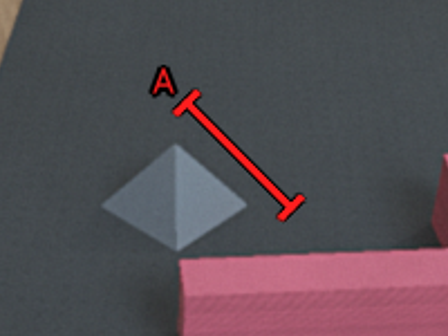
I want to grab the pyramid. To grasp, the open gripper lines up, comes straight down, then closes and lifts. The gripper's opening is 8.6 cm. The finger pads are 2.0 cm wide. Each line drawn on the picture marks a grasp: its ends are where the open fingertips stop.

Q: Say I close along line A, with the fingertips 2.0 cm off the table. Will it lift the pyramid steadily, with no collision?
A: No.
